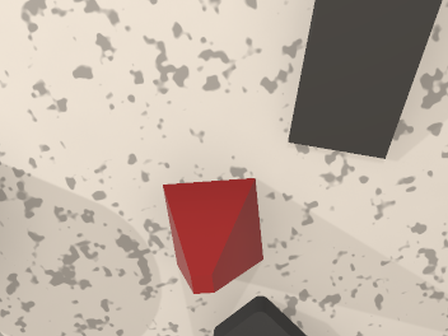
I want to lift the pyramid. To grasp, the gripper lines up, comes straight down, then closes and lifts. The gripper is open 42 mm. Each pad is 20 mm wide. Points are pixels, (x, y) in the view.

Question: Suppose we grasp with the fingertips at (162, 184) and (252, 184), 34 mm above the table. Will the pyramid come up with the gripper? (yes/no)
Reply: no
